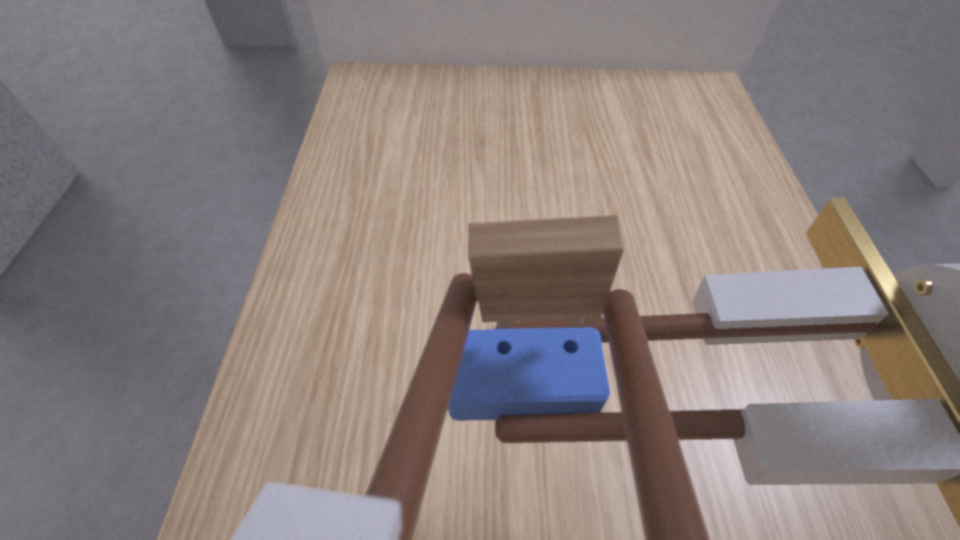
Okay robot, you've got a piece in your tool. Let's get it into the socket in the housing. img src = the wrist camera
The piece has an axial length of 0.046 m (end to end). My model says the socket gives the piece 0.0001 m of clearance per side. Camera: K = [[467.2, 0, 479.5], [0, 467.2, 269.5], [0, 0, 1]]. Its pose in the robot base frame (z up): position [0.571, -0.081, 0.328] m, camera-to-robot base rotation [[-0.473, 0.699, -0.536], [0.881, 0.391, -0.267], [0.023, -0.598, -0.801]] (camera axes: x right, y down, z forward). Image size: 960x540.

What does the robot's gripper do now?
Tilt the piece's back end 2.5 degrees right and 7.6 degrees away from the camera, pivoting on its tip. Move the piece 0.6 mm right and 2.1 mm toward the camera. Then guide it straight in.
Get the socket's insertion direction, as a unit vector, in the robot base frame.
[-0.03, 0.03, -1.00]
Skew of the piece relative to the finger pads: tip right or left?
right
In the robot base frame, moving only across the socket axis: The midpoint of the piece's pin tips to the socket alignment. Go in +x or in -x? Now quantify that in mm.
+x, 1.9 mm
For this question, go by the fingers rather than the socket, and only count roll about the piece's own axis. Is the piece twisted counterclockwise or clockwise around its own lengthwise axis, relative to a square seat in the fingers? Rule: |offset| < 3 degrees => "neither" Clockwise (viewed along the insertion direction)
counterclockwise
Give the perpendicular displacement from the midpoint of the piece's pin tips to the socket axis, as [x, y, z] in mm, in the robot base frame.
[1.9, 1.2, 0.0]
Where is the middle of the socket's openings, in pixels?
[537, 346]
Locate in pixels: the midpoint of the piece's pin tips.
[539, 321]
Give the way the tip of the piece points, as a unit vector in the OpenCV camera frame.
[0.09, 0.49, 0.87]
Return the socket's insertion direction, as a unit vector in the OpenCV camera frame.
[0.02, 0.59, 0.80]
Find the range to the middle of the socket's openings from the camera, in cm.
14.9 cm
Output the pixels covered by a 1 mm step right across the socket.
3.2
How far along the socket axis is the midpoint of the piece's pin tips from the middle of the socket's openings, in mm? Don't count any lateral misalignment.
11.7 mm
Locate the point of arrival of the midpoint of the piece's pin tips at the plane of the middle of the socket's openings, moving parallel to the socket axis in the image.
[536, 340]
